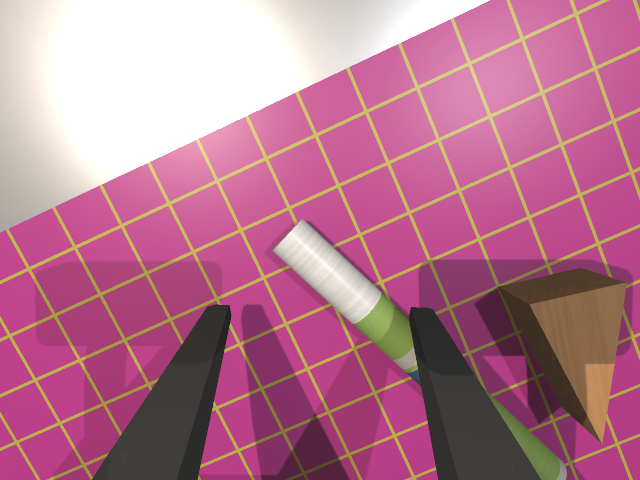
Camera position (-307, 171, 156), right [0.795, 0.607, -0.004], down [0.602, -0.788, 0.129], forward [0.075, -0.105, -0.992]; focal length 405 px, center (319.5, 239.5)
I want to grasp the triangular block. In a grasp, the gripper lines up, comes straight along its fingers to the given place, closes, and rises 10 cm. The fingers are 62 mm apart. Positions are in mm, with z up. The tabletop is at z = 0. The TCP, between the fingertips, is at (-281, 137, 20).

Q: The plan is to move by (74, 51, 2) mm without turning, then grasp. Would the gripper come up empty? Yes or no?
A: No
